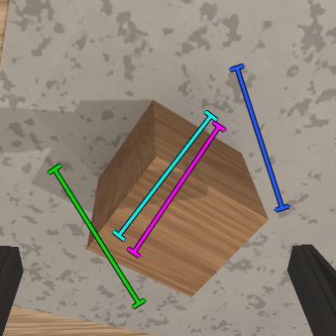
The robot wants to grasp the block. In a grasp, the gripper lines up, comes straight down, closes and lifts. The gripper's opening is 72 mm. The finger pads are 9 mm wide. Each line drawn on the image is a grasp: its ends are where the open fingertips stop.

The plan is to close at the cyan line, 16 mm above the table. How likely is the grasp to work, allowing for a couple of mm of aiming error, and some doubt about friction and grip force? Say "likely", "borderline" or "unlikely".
likely
